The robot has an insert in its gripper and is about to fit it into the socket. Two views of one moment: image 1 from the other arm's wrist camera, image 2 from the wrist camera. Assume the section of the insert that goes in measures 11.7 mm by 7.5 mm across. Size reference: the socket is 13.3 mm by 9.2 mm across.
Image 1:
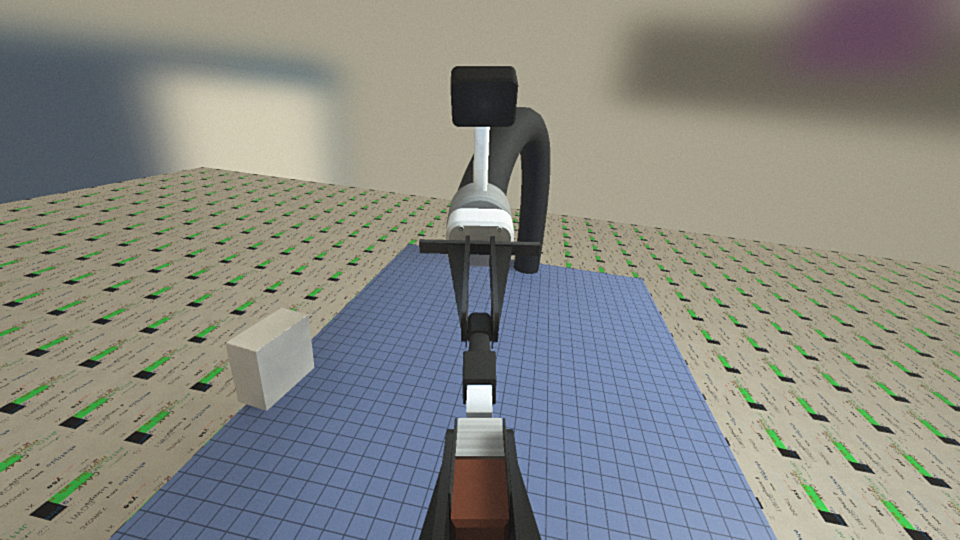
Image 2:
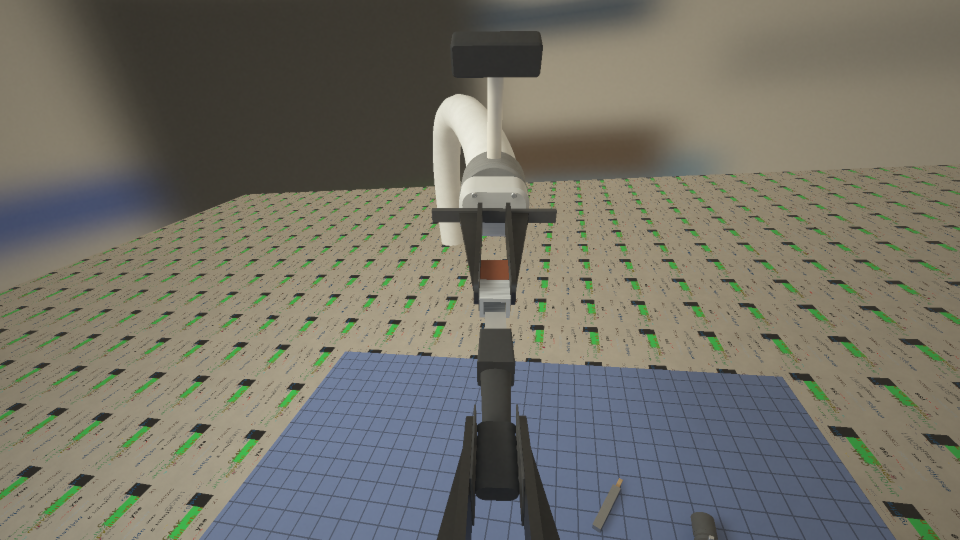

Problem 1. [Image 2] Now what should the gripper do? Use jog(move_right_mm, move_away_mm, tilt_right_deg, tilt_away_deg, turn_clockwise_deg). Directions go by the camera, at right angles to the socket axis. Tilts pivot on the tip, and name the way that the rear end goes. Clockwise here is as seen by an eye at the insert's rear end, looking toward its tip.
jog(-0.3, -0.2, 0, 0, 0)
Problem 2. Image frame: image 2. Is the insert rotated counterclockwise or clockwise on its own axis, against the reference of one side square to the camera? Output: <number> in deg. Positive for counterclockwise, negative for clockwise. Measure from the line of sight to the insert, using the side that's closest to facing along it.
-1
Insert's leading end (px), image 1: [479, 419]
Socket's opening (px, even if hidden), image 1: [480, 431]
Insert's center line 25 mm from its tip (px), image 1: [479, 384]
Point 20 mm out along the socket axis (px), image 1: [480, 400]
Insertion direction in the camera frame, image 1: [0.00, 0.34, -0.94]
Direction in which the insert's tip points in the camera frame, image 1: [0.00, 0.34, -0.94]
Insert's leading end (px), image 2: [495, 316]
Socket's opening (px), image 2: [494, 308]
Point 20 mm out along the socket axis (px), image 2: [494, 330]
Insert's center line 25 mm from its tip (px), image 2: [495, 347]
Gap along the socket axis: 7.8 mm
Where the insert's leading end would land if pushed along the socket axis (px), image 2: [495, 308]
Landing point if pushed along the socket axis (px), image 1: [479, 431]
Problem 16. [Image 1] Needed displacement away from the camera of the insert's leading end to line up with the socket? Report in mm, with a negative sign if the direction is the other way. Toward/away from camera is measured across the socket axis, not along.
-0.2
